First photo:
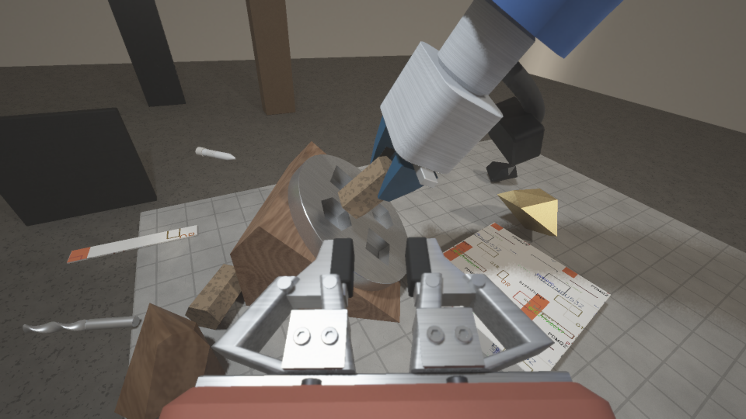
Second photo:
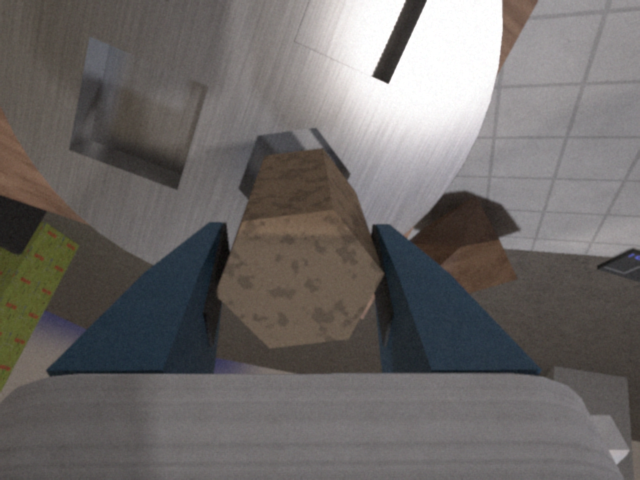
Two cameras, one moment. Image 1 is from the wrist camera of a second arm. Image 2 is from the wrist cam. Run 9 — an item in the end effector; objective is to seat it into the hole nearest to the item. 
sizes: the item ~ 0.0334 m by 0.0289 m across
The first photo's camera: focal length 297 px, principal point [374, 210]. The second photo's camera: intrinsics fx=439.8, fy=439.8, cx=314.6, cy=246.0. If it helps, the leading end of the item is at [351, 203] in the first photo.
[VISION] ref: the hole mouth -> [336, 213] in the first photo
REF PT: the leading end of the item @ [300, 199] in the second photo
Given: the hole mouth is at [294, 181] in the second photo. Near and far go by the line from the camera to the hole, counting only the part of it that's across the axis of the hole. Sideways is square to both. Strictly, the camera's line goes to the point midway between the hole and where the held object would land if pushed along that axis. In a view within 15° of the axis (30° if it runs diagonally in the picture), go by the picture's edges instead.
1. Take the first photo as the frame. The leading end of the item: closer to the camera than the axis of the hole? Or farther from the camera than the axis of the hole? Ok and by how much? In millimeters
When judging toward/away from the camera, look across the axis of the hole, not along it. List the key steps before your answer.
The first photo: tip at [351, 203], hole at [336, 213]
The second photo: tip at [300, 199], hole at [294, 181]
Let g be the gap along the axis, d the offset away from the first photo's camera, and s the offset downward in the first photo
s ≈ 1.7 mm
In the first photo it looks 15.7 mm out along the axis: 0.83 g + 0.56 d = 15.7
In the second photo it looks 5.3 mm out along the axis: 0.29 g - 0.6 d - 0.75 s = 5.3
Solving: g = 19.8 mm, d = -1.4 mm
Answer: closer, 1.4 mm

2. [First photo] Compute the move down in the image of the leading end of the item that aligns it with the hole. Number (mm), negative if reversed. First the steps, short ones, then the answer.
Tip at [351, 203], hole at [336, 213]
Gap along the axis ≈ 19.8 mm
Pushed straight in, it lands at [337, 215]
Its miss has a component of 1.9 px down in the image
Scale that way ≈ 1.06 px/mm
Offset = 1.9 / 1.06 = 1.8 mm
Answer: -1.8
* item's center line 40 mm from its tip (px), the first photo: [383, 178]
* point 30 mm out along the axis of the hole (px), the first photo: [358, 195]
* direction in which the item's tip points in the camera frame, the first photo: [-0.71, 0.54, 0.46]
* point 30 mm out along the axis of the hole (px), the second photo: [292, 212]
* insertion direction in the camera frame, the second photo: [-0.03, -0.42, 0.91]
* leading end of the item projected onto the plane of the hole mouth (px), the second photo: [301, 180]
